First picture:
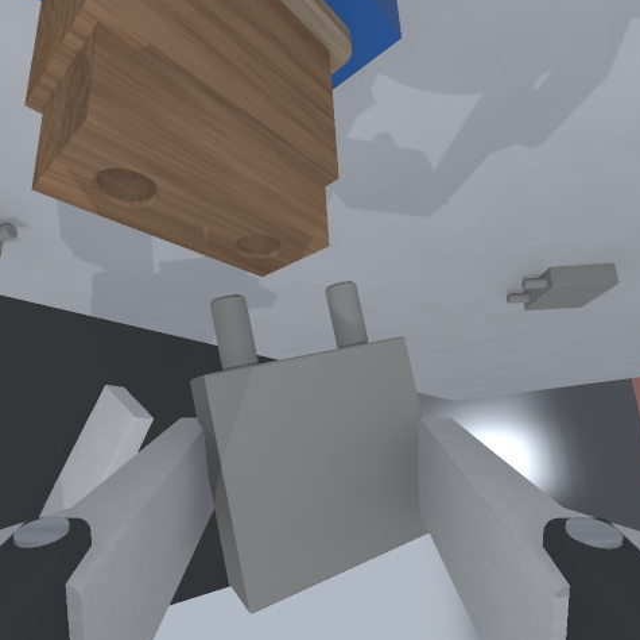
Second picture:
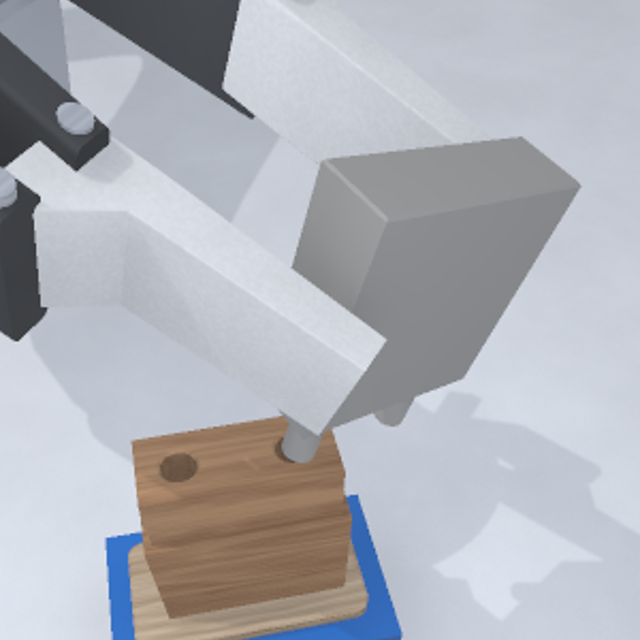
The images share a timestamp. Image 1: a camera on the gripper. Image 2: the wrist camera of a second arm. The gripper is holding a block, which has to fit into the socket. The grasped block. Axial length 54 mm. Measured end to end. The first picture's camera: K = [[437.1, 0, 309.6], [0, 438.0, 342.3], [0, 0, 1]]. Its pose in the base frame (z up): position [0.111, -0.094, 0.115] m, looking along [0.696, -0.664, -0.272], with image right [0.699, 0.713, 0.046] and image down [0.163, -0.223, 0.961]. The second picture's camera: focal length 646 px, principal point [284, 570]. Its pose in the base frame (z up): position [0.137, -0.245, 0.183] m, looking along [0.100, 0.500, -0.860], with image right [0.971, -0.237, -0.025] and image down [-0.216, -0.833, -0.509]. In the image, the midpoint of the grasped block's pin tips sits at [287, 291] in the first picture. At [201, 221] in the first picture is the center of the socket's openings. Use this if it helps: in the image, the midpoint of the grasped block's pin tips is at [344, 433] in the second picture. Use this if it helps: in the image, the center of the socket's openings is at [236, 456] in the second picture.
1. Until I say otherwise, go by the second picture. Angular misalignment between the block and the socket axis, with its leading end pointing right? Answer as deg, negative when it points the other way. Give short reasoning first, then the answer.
Leading end at [344, 433]
50 mm back along its center line: [450, 201]
If it were straight, that would be at [363, 196]
The difference has a component of 89.9 px right
At about 6.78 px/mm, that's 89.9 / 6.78 = 13.3 mm
Its rear end leans asin(13.3 / 50) = 15° that way, so its leading end points left
So: -15

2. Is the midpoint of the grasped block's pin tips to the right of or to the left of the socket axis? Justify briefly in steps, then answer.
Leading end at [344, 433], socket at [236, 456]
Gap along the axis ≈ 5.0 mm
Pushed straight in, it lands at [342, 449]
Its miss has a component of 107.0 px right
Scale that way ≈ 4.56 px/mm
Offset = 107.0 / 4.56 = 23.5 mm
So: right

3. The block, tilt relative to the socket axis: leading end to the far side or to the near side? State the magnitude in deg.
near side, 1°

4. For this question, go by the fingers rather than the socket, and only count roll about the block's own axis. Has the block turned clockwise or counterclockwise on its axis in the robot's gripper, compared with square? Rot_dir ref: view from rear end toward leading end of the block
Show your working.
Across its leading end, its midline runs from [334, 422] to [353, 444]
Square in the fingers, that would run from [330, 425] to [357, 441]
So it's rolled about 26° clockwise
So: clockwise

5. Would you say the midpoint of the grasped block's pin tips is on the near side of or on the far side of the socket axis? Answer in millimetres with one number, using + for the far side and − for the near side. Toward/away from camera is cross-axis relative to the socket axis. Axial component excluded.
1.1

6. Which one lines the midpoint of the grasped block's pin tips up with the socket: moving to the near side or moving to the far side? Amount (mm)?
near side, 1.1 mm

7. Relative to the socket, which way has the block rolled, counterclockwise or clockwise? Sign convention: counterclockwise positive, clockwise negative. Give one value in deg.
25

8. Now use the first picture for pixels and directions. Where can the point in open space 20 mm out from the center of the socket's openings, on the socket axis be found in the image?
[198, 336]

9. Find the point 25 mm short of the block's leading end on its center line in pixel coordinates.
[311, 410]

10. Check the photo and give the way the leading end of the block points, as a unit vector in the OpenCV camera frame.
[-0.20, -0.98, 0.06]

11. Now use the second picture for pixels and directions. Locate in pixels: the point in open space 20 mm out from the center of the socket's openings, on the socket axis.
[226, 387]

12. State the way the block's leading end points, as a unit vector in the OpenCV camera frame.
[-0.24, 0.52, 0.82]

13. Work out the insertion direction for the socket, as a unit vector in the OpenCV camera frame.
[0.02, 0.51, 0.86]

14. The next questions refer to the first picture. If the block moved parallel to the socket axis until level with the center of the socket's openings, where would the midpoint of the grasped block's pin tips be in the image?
[286, 269]

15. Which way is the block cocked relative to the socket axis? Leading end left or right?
left

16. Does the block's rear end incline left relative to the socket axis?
no
